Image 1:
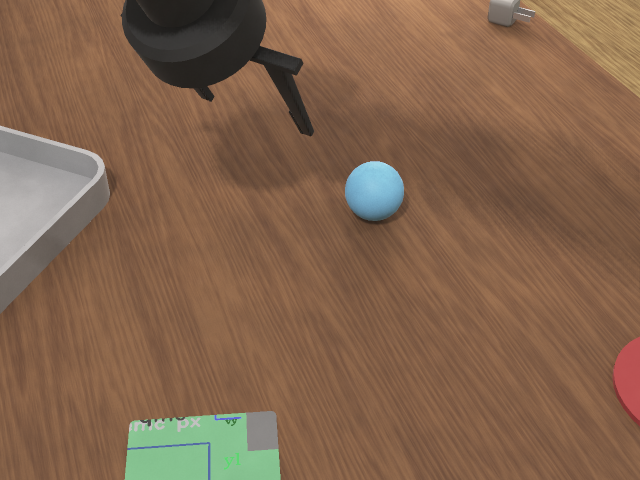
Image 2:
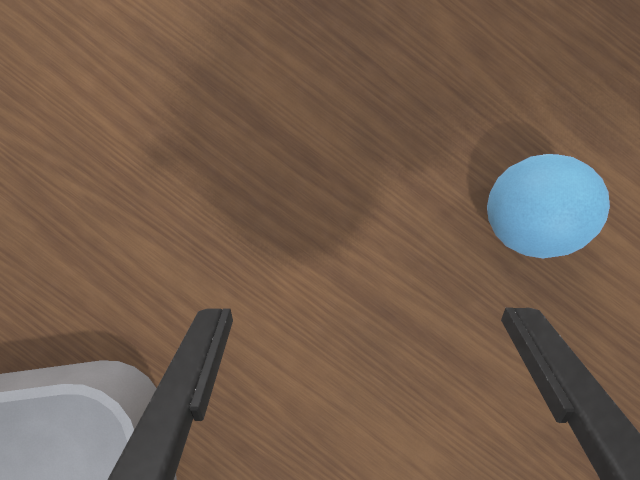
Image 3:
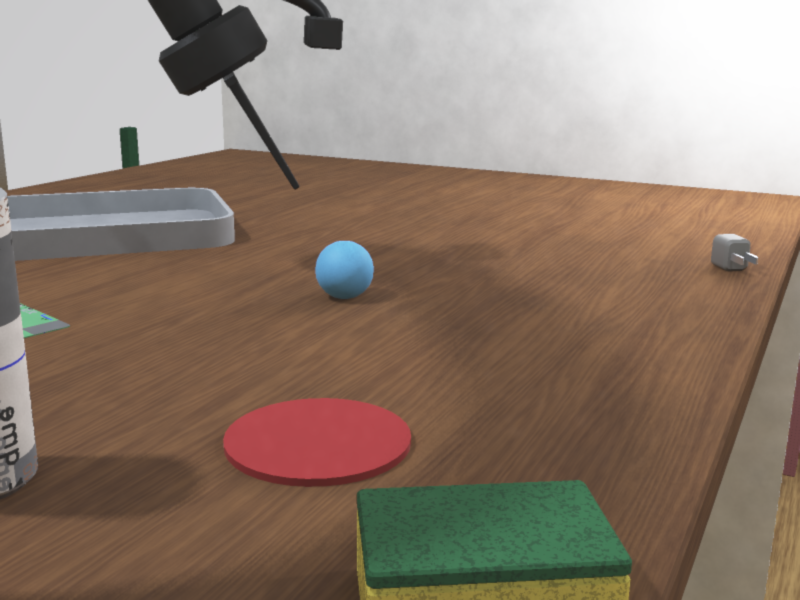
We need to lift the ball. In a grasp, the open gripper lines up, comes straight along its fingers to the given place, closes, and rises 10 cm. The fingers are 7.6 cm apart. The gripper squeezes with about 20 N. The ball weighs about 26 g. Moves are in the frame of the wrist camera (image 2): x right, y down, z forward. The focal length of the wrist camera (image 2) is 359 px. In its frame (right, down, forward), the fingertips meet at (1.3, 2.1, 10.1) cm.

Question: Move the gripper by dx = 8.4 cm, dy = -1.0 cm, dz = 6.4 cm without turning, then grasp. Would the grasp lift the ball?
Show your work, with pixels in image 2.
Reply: Open fingertips: (446, 263) and (614, 262)
Their height above the table: 1.1 cm
Way in: clear.
Between the pads: nothing. They close 0.3 cm to the side of it.
Answer: No

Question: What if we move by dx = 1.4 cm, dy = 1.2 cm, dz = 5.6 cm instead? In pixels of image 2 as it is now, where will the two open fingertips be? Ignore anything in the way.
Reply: (294, 315) and (468, 315)

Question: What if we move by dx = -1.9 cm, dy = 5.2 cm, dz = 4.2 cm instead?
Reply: (210, 421) and (401, 422)

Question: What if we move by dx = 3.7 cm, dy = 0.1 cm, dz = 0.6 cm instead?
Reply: (358, 312) and (615, 312)

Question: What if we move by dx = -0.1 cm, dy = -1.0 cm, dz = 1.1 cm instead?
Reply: (237, 273) and (480, 272)
